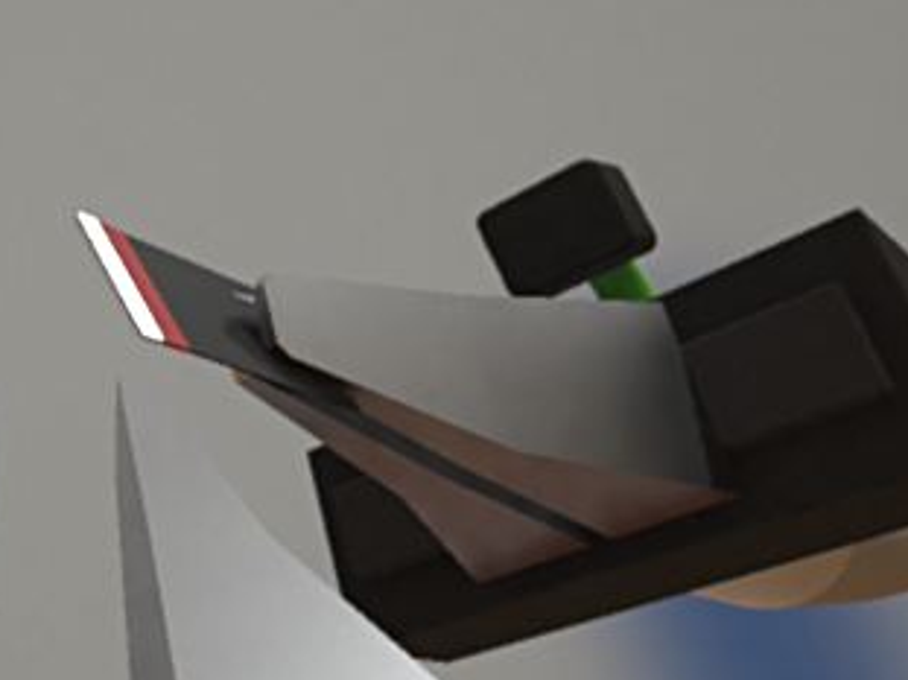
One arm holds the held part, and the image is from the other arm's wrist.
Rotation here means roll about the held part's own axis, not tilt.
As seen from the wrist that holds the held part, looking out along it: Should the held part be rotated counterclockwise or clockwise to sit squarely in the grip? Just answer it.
counterclockwise
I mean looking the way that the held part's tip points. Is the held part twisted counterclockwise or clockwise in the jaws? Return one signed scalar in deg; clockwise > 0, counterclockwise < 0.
20
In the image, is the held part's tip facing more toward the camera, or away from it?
toward
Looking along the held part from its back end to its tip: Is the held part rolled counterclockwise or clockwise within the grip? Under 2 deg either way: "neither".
clockwise
